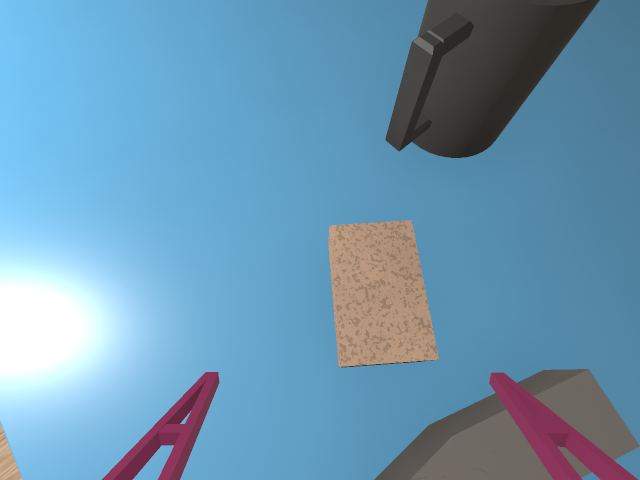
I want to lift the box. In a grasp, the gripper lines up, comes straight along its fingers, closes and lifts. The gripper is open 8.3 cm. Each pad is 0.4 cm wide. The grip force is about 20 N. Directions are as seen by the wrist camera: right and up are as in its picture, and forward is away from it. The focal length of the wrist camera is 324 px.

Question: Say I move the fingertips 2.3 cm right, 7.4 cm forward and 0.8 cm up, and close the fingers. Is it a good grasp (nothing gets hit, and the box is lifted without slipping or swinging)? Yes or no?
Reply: Yes

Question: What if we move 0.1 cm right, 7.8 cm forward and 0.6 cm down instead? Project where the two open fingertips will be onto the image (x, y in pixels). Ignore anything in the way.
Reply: (265, 327) and (417, 327)

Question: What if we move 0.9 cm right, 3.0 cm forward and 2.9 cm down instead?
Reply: (265, 417) and (474, 418)

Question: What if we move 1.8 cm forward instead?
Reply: (234, 356) and (464, 356)

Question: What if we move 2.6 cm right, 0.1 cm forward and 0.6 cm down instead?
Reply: (305, 396) and (574, 396)
